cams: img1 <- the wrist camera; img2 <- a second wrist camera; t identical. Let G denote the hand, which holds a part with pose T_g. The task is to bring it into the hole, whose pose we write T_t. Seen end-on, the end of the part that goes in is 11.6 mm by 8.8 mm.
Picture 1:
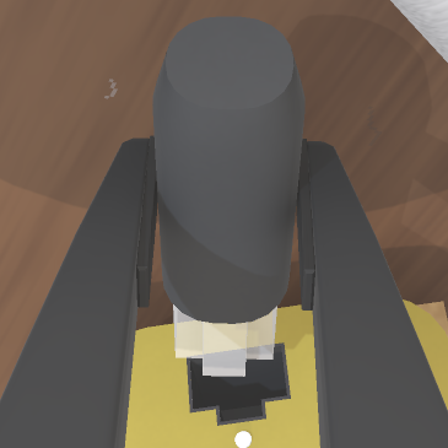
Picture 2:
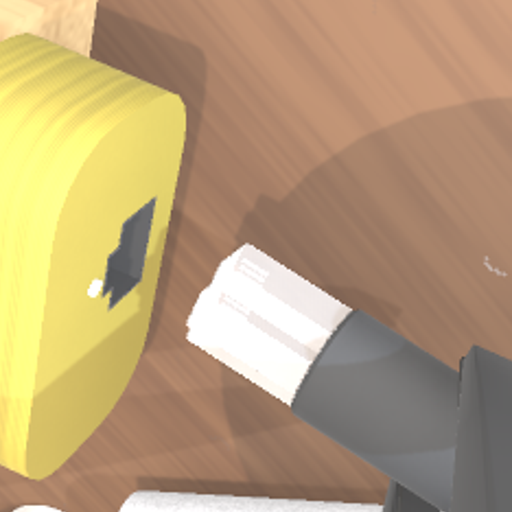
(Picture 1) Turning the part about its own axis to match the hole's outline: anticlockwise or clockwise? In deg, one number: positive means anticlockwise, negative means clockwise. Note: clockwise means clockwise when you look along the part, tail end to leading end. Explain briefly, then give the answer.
Across its leading end, its midline runs from (176, 333) to (272, 334)
Matched to the hole, that would run from (176, 337) to (272, 330)
So it's rolled about 6° clockwise
So: 6
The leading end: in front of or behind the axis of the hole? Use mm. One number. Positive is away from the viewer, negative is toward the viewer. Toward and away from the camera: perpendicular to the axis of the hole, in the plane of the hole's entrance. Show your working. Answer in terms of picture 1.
Picture 1: leading end at (224, 334), hole at (237, 377)
Picture 2: leading end at (215, 289), hole at (132, 253)
Let g be the gap along the axis, d the offset away from picture 1's camera, and s the offset to the right in picture 1
s ≈ -0.1 mm
In picture 1 it looks 5.3 mm out along the axis: 0.48 g + 0.88 d = 5.3
In picture 2 it looks 10.4 mm out along the axis: 0.94 g + 0.23 d + 0.25 s = 10.4
Solving: g = 11.1 mm, d = 0.0 mm
So: 0.0
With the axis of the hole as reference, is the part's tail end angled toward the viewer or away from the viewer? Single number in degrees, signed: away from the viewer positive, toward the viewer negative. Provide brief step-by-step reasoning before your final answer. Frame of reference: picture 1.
Leading end at (224, 334)
50 mm back along its center line: (229, 83)
If it were straight, that would be at (146, 66)
The difference has a component of 35.3 px toward the viewer
At about 8.1 px/mm, that's 35.3 / 8.1 = 4.4 mm
Its tail end leans asin(4.4 / 50) = 5° that way, so its leading end points away from the viewer
So: -5
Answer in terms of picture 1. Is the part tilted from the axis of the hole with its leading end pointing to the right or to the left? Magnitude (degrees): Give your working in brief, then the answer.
Leading end at (224, 334)
50 mm back along its center line: (229, 83)
If it were straight, that would be at (146, 66)
The difference has a component of 73.6 px to the right
At about 10.81 px/mm, that's 73.6 / 10.81 = 6.8 mm
Its tail end leans asin(6.8 / 50) = 8° that way, so its leading end points to the left
So: left, 8°
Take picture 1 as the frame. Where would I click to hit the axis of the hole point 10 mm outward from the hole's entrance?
(226, 338)
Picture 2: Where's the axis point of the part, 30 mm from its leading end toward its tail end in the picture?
(431, 428)
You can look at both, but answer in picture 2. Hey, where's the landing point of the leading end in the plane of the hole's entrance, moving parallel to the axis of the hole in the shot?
(132, 253)
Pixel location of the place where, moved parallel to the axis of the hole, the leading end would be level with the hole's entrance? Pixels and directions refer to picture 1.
(237, 377)
